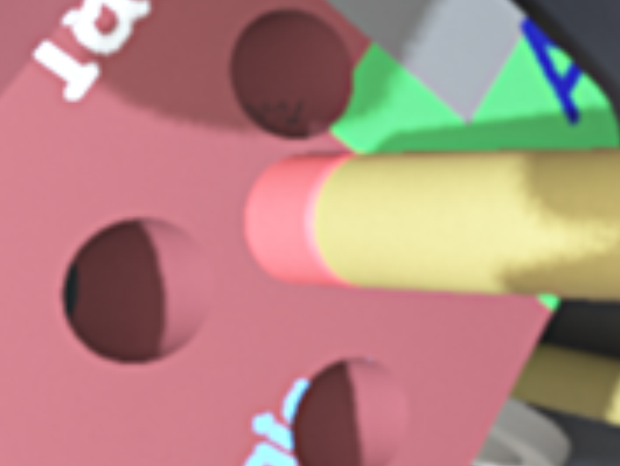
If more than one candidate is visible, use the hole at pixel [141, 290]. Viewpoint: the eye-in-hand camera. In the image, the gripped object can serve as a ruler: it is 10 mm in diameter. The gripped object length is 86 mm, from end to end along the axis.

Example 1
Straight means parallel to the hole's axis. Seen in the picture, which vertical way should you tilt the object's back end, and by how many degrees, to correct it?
Up, 2.1°
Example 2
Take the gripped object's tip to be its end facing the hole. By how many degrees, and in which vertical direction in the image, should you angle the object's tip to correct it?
2.1° down
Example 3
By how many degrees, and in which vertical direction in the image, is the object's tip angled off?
2.1° up
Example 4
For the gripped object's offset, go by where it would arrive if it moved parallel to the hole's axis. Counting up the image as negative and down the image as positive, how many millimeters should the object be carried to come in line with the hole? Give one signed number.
+5.3 mm
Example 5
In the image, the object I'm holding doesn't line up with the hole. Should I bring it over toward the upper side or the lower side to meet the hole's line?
lower
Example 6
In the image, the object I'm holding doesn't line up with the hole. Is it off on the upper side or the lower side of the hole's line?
upper
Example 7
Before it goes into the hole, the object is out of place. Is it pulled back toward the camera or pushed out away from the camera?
Pushed out
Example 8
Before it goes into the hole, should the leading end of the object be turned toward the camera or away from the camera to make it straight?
away
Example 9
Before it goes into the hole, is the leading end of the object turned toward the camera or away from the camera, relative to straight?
toward
